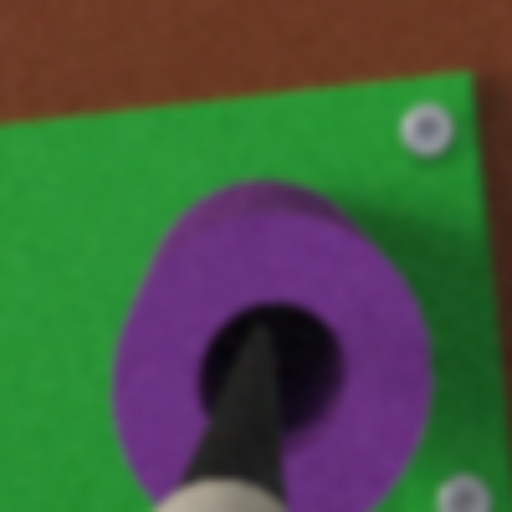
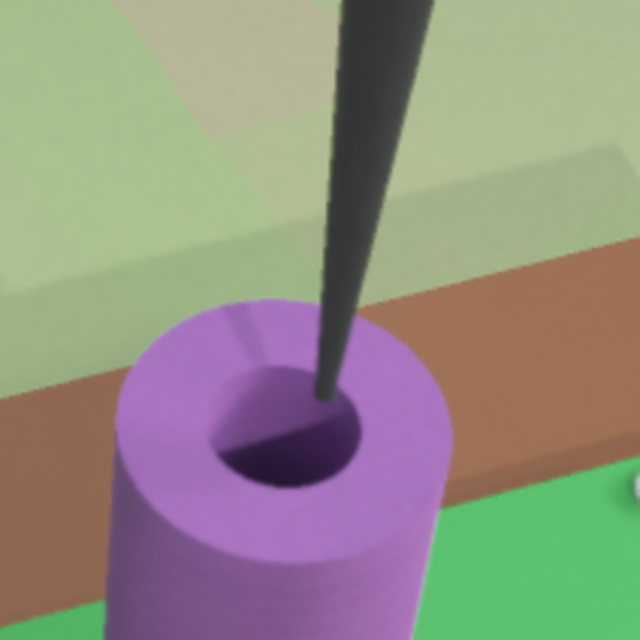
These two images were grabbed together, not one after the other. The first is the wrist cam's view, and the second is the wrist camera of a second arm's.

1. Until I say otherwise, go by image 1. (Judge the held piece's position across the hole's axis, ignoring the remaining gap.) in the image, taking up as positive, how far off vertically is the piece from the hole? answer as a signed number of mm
+4 mm
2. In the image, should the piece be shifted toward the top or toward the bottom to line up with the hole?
Toward the bottom
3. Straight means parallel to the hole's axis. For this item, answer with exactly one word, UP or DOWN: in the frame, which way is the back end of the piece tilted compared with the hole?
DOWN
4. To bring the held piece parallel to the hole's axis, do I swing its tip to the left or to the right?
Left
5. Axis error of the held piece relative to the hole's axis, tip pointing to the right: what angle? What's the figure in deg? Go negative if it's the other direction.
3
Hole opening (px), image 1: (273, 379)
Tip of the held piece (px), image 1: (260, 337)
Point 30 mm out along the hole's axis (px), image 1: (282, 447)
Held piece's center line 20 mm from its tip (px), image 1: (246, 414)
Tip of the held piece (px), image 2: (324, 396)
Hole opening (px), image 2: (283, 426)
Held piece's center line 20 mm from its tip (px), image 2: (359, 175)
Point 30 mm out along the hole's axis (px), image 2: (321, 141)
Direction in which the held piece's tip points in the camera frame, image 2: [-0.02, 0.72, 0.70]
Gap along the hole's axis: 8 mm
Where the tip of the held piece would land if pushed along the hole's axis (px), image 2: (313, 466)
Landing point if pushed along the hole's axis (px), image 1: (259, 324)
